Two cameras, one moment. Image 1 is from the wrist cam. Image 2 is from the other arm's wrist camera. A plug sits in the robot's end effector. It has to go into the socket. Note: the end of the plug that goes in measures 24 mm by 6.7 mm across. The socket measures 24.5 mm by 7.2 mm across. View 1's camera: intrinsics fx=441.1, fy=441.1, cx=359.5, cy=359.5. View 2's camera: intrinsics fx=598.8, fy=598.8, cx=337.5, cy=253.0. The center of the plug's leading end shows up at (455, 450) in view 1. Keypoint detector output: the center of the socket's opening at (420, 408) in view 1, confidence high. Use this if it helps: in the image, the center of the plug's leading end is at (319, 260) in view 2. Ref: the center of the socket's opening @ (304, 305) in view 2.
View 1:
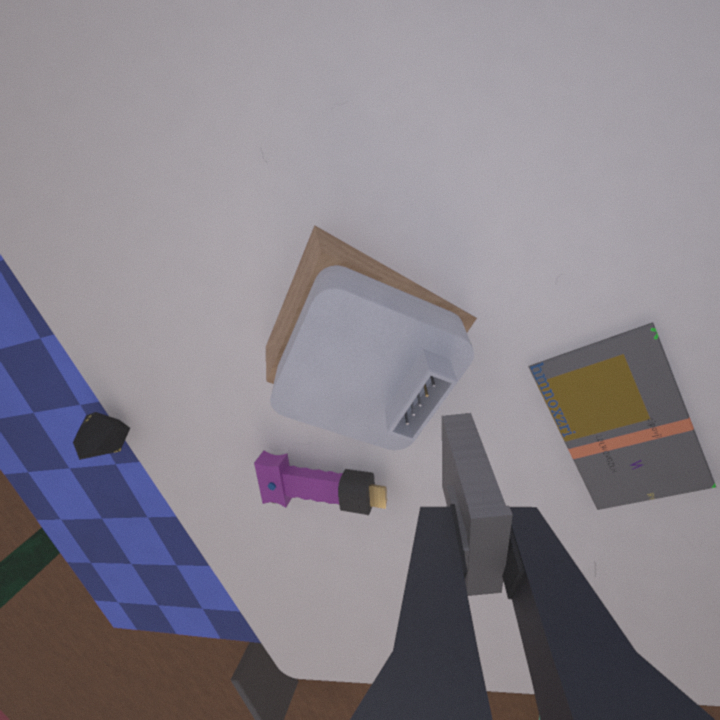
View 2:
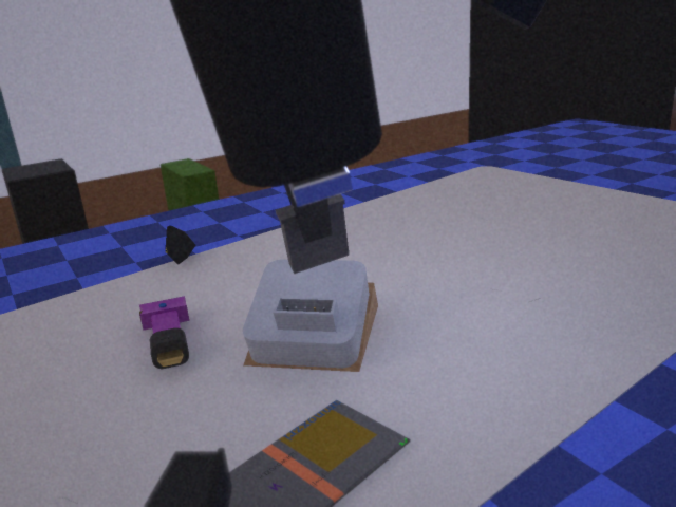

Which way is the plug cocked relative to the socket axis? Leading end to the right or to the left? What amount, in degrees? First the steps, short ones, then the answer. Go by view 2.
Leading end at (319, 260)
10 mm back along its center line: (316, 241)
If it were straight, that would be at (315, 241)
The difference has a component of 0.5 px to the right
At about 2.51 px/mm, that's 0.5 / 2.51 = 0.2 mm
Its rear end leans asin(0.2 / 10) = 1° that way, so its leading end points to the left
Final answer: Left, 1 deg
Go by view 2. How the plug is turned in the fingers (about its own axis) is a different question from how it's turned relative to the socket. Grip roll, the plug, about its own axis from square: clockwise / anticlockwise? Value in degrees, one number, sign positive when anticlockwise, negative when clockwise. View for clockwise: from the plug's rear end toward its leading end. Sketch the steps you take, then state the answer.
Across its leading end, its midline runs from (291, 269) to (346, 250)
Square in the fingers, that would run from (290, 267) to (347, 252)
So it's rolled about 6° anticlockwise
Final answer: 6
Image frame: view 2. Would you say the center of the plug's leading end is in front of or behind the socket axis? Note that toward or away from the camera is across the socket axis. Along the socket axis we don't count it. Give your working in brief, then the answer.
View 2: leading end at (319, 260), socket at (304, 305)
View 1: leading end at (455, 450), socket at (420, 408)
Let g be the gap along the axis, d the offset away from view 2's camera, and s the offset to the right in view 2
s ≈ 10.1 mm
In view 2 it looks 16.5 mm out along the axis: 0.71 g + 0.71 d - 0.02 s = 16.5
In view 1 it looks 6.2 mm across the axis (right is positive): -0.95 d + 0.31 s = 6.2
Solving: g = 26.8 mm, d = -3.2 mm
Final answer: In front
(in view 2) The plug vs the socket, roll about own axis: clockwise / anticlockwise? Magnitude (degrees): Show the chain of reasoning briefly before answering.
Across its leading end, its midline runs from (291, 269) to (346, 250)
Matched to the socket, that would run from (290, 259) to (348, 261)
So it's rolled about 31° anticlockwise
Final answer: Anticlockwise, 31 deg
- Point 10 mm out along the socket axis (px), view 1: (425, 431)
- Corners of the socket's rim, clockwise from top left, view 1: (430, 375), (452, 383), (412, 438), (392, 431)
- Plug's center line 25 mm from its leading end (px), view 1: (482, 542)
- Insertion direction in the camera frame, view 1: [-0.02, -0.57, 0.82]
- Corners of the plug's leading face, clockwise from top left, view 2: (289, 264), (343, 246), (349, 255), (294, 274)
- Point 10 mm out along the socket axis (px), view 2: (300, 289)
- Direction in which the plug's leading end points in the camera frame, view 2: [0.10, 0.74, 0.67]
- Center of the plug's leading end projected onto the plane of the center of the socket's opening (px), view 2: (328, 305)
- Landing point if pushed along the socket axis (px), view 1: (437, 383)
